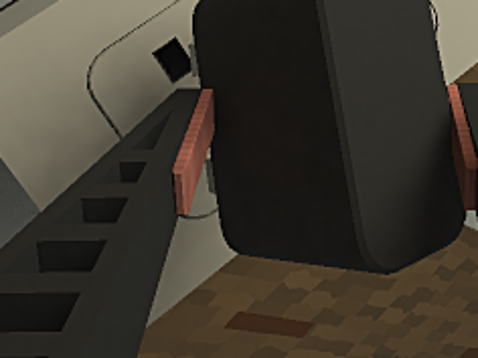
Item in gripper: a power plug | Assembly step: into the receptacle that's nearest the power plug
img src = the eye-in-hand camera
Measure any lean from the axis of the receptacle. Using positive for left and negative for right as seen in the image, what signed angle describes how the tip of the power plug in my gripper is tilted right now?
23°

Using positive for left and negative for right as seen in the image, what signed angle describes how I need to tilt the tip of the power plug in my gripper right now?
-23°

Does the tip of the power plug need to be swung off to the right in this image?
Yes.

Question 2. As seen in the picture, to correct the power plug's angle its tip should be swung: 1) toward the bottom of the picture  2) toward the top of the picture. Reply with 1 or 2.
2

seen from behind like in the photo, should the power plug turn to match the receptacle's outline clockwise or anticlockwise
anticlockwise

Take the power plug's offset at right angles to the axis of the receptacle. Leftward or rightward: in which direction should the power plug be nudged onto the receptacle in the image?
Rightward

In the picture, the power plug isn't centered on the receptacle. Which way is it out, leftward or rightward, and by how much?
Leftward, 1 mm

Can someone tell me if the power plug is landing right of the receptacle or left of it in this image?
It's landing left of it.
